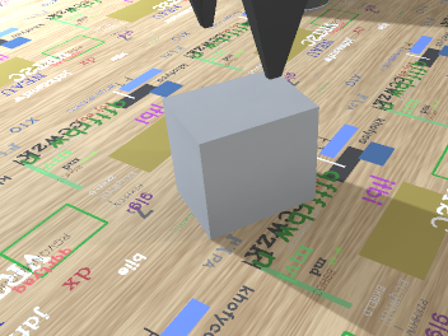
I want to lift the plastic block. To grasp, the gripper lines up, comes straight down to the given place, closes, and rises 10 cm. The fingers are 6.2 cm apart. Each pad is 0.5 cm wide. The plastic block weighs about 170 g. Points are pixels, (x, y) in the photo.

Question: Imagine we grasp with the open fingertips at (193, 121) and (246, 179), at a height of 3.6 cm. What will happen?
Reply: It's held firmly, and lifts cleanly.
